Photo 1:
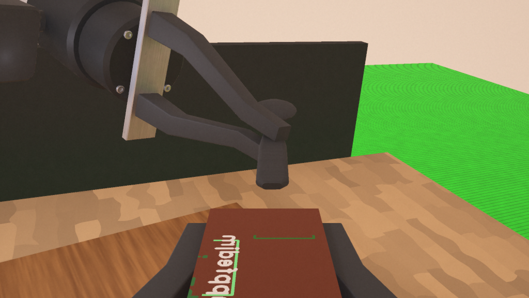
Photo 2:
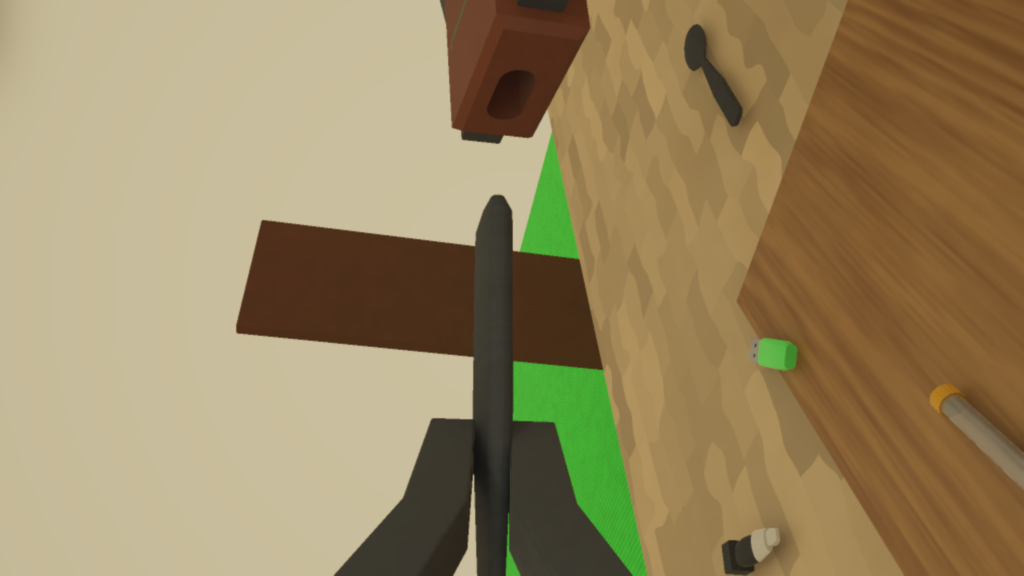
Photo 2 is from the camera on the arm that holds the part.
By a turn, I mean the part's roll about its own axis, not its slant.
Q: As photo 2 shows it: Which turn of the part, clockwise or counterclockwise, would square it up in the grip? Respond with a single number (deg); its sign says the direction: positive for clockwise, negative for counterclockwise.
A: -15.7
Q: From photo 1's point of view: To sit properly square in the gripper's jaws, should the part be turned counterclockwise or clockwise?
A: Clockwise
